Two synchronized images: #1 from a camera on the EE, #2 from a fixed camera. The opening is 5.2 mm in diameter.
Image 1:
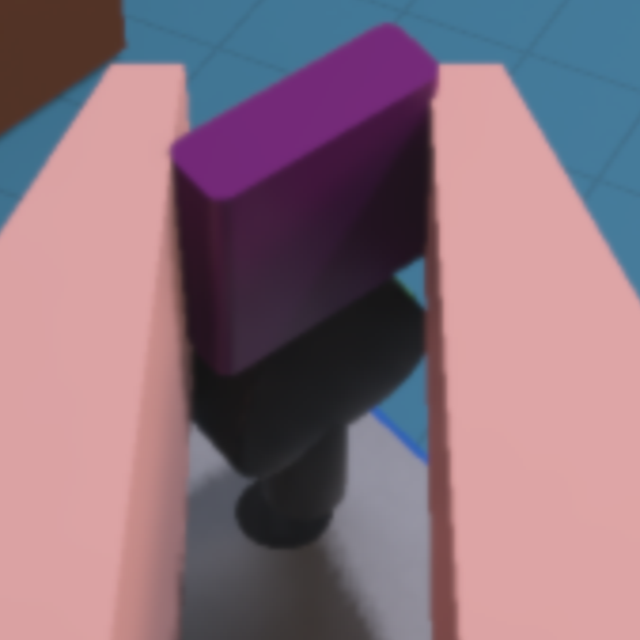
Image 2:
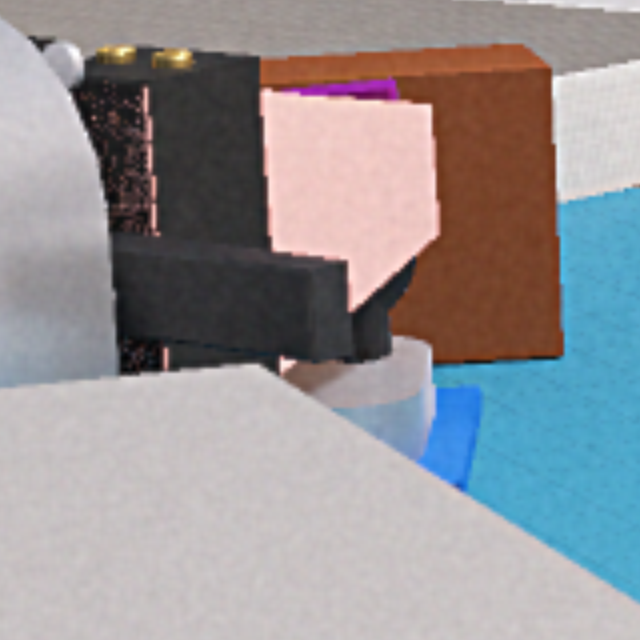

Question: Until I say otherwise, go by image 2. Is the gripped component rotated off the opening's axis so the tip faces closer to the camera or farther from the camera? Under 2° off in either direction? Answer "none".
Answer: farther
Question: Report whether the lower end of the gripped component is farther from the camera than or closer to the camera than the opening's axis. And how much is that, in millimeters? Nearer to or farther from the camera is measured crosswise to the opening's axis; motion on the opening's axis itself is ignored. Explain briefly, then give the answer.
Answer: Image 2: tip at (372, 353), opening at (357, 358)
Image 1: tip at (304, 484), opening at (284, 511)
Let g be the gap along the axis, d the offset away from image 2's camera, and s the offset to the right in image 2
s ≈ 1.7 mm
In image 2 it looks 0.5 mm out along the axis: 0.98 g + 0.2 d = 0.5
In image 1 it looks 1.1 mm across the axis (right is positive): -0.64 d + 0.77 s = 1.1
Solving: g = 0.4 mm, d = 0.3 mm
Final answer: 0.3 mm farther
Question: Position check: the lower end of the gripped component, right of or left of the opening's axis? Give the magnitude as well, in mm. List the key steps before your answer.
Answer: Tip at (372, 353), opening at (357, 358)
Gap along the axis ≈ 0.5 mm
Pushed straight in, it lands at (373, 357)
Its miss has a component of 15.5 px right
Scale that way ≈ 8.99 px/mm
Offset = 15.5 / 8.99 = 1.7 mm
Final answer: 1.7 mm right
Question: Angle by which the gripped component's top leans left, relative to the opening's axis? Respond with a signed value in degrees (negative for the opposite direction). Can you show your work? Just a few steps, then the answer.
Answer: Tip at (372, 353)
30 mm back along its center line: (338, 96)
If it were straight, that would be at (360, 88)
The difference has a component of 22.1 px left
At about 9.06 px/mm, that's 22.1 / 9.06 = 2.4 mm
Its top leans asin(2.4 / 30) = 5° that way, so its tip points right
Final answer: 5
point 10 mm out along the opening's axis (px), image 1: (280, 383)
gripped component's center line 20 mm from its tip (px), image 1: (305, 258)
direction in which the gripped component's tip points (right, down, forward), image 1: [-0.02, 0.64, 0.77]
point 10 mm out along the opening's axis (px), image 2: (353, 270)
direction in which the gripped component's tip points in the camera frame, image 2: [0.15, 0.97, 0.21]
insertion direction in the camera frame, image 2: [0.06, 0.99, 0.10]
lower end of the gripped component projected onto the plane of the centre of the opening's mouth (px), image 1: (304, 490)
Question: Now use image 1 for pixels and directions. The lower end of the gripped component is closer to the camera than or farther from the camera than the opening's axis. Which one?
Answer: farther
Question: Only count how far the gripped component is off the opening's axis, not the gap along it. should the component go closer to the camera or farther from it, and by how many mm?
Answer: closer to the camera, 1.4 mm
